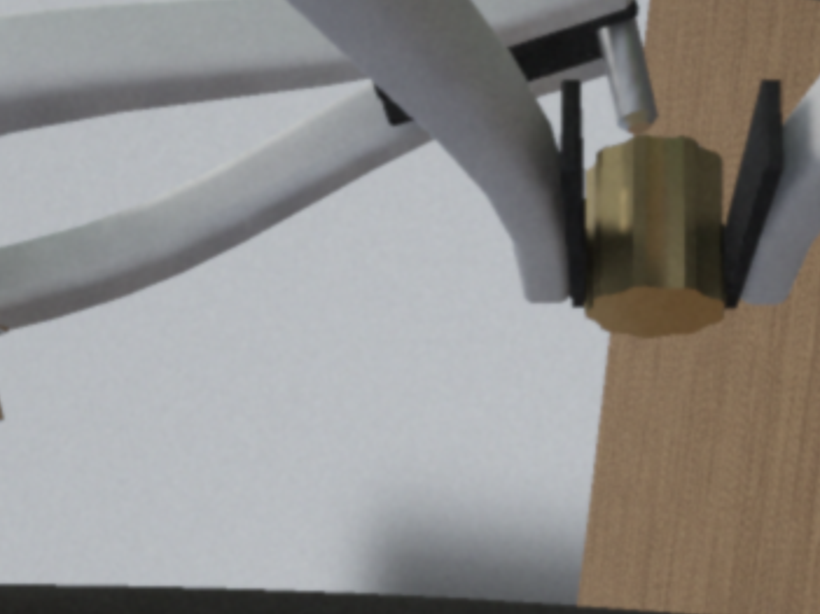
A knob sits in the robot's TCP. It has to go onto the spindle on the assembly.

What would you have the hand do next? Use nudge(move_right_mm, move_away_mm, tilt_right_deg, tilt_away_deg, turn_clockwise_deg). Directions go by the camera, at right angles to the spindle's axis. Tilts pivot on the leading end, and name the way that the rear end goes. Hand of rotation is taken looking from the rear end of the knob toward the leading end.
nudge(-0.9, 1.1, 11, 7, 0)

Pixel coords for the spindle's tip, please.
[639, 128]

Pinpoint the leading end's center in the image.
[655, 168]

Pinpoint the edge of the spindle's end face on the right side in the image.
[651, 125]

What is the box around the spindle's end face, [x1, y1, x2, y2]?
[627, 122, 651, 134]

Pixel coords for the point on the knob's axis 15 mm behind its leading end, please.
[655, 277]

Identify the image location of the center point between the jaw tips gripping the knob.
[654, 274]

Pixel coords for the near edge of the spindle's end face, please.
[638, 123]

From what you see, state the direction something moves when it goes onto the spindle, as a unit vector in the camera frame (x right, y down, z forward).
[-0.20, -0.97, 0.12]

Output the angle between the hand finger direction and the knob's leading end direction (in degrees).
90.0°

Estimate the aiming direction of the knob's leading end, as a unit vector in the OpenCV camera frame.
[0.02, -0.98, 0.22]

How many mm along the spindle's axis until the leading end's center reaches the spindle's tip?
6.3 mm

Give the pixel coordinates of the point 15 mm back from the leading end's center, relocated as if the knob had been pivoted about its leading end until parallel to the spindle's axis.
[679, 278]

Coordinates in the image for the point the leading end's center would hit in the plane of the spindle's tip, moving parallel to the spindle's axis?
[645, 123]
